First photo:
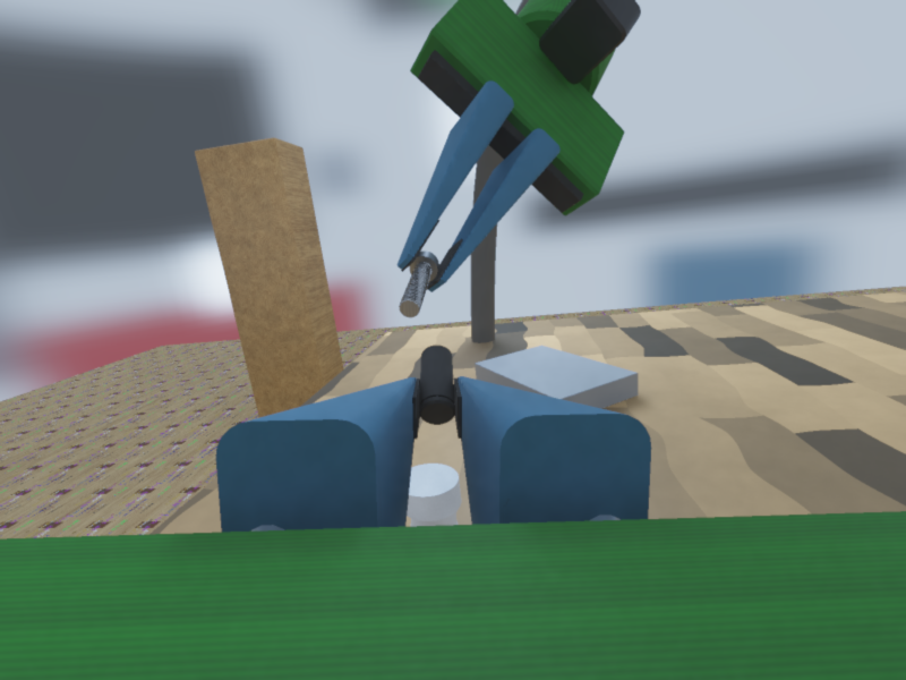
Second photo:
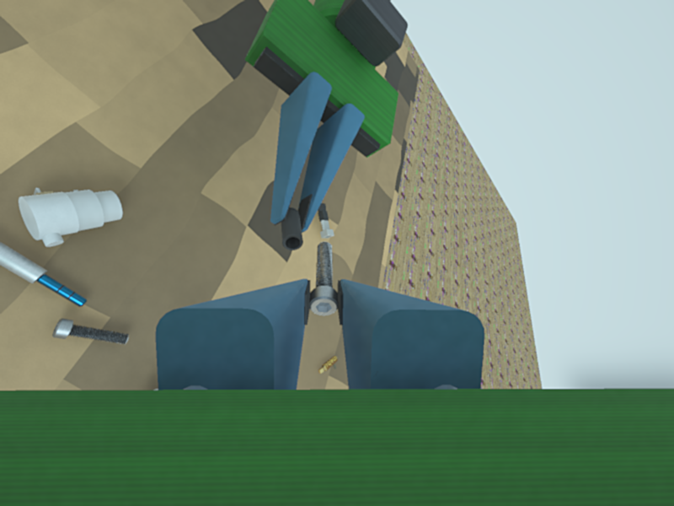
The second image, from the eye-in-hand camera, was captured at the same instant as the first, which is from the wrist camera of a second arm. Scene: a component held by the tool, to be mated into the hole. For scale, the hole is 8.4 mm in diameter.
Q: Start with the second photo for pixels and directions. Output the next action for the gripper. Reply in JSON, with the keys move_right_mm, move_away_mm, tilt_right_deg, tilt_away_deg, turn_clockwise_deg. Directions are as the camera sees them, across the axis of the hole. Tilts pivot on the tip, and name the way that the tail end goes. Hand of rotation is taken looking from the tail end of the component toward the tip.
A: {"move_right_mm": -16.4, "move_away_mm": 2.7, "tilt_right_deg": 9, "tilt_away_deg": 2, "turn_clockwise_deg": 0}

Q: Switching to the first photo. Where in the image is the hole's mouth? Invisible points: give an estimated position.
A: (436, 356)

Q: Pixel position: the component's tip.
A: (409, 309)

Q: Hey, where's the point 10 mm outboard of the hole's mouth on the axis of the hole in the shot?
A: (436, 339)

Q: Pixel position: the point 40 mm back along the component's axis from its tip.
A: (425, 264)

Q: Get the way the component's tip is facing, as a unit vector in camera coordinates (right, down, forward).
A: [-0.09, 0.56, -0.83]

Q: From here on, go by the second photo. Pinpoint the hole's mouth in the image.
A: (292, 243)

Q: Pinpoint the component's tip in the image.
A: (324, 247)

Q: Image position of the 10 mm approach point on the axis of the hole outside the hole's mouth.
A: (294, 254)

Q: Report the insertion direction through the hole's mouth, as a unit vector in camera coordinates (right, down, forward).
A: [-0.17, -0.65, 0.74]

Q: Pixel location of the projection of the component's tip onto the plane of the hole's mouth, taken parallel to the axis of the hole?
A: (321, 234)

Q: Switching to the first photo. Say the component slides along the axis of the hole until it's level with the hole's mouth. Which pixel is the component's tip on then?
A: (407, 327)
